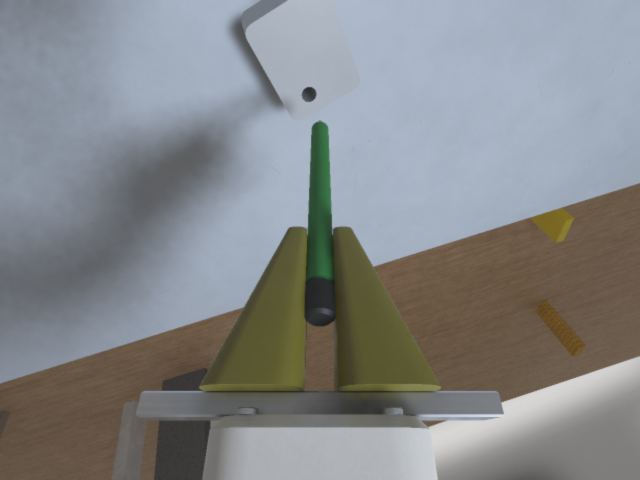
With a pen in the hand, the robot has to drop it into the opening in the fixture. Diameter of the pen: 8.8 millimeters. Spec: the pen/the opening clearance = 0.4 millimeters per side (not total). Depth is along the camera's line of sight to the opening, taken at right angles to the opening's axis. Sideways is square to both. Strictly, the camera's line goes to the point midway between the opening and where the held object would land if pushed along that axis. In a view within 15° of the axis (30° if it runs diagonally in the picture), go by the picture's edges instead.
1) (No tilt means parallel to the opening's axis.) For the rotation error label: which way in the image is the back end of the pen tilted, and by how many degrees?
Left, 12.2°
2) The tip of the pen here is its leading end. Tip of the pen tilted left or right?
Right
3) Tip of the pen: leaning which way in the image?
Right
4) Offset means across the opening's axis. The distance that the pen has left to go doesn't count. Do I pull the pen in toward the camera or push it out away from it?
Push it out away from the camera, 3.8 mm.
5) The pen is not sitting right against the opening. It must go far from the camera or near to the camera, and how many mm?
Far from the camera, by 3.8 mm.
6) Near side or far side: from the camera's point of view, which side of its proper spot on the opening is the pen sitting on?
Near side
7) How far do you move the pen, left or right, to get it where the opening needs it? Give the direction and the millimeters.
1.7 mm right
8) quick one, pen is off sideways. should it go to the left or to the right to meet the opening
to the right
